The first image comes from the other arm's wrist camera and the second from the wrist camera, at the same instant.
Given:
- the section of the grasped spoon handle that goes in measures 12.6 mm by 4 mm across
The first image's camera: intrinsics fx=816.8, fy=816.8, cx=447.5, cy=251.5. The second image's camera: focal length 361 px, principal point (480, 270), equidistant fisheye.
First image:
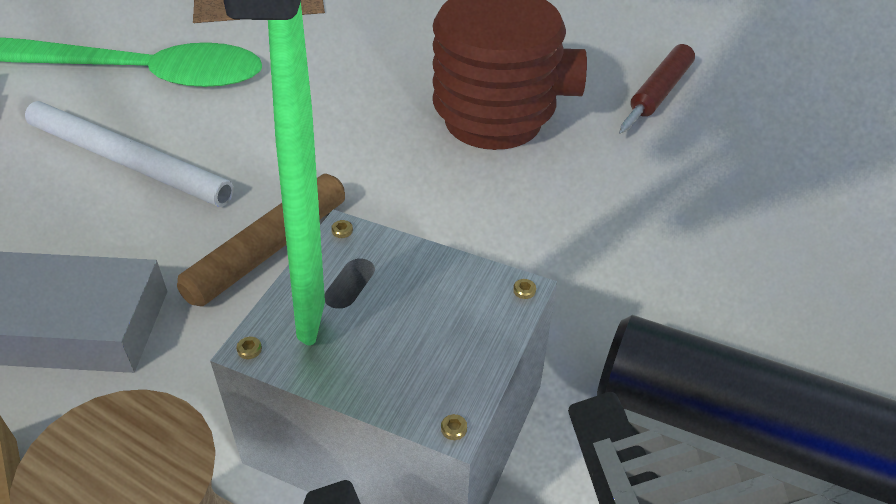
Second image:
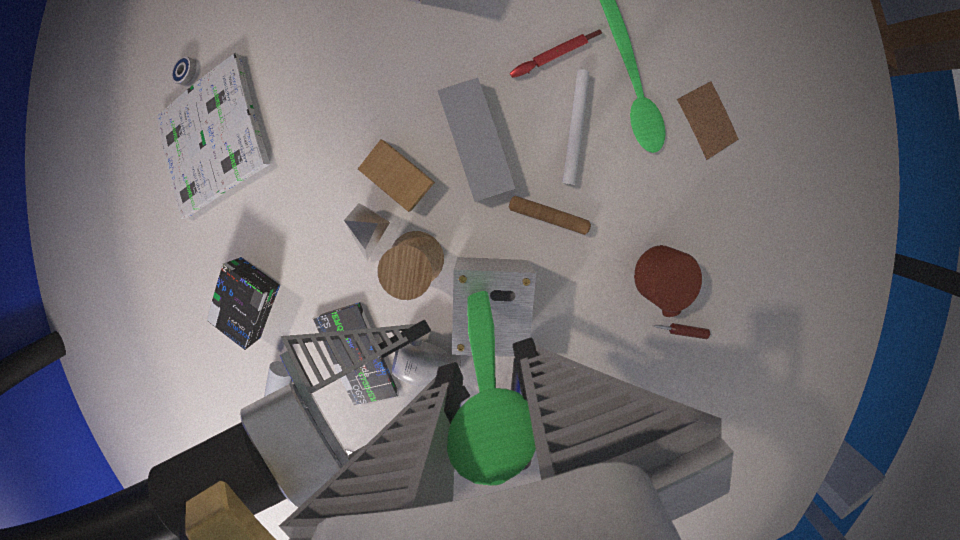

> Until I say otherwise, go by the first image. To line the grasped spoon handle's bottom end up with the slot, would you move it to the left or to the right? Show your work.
Leading end at (312, 331), slot at (349, 282)
Gap along the axis ≈ 0.3 mm
Pushed straight in, it lands at (312, 331)
Its miss has a component of 43.5 px to the left
Scale that way ≈ 4.86 px/mm
Offset = 43.5 / 4.86 = 9.0 mm
So: right

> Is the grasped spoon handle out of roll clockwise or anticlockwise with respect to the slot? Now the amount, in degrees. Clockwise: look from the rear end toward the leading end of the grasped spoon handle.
20° anticlockwise

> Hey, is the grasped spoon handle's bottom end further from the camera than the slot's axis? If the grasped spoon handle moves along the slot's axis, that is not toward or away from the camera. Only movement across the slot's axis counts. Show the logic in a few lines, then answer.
The first image: leading end at (312, 331), slot at (349, 282)
The second image: leading end at (477, 294), slot at (502, 295)
Let g be the gap along the axis, d the offset away from the first image's camera, and s the offset to the right in the first image
s ≈ -9.0 mm
In the first image it looks -8.9 mm out along the axis: 0.68 g + 0.73 d + 0.03 s = -8.9
In the second image it looks -14.3 mm across the axis (right is positive): 0.94 d + 0.33 s = -14.3
Solving: g = 0.2 mm, d = -12.1 mm
So: no

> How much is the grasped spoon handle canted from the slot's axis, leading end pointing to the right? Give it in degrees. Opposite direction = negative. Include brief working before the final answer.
Leading end at (312, 331)
50 mm back along its center line: (294, 127)
If it were straight, that would be at (279, 129)
The difference has a component of 15.1 px to the right
At about 6.38 px/mm, that's 15.1 / 6.38 = 2.4 mm
Its rear end leans asin(2.4 / 50) = 3° that way, so its leading end points to the left
So: -3

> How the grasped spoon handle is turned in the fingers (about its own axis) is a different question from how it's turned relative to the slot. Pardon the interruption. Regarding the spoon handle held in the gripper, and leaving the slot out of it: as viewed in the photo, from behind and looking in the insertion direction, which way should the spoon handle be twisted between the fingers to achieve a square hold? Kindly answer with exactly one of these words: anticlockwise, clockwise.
anticlockwise

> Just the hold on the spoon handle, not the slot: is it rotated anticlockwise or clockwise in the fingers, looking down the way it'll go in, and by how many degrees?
Clockwise, 2°
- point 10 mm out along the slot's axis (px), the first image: (346, 249)
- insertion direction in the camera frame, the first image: [-0.01, 0.71, 0.71]
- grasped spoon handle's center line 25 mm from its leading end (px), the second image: (479, 309)
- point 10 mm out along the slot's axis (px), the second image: (503, 300)
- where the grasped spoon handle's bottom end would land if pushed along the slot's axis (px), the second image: (477, 294)
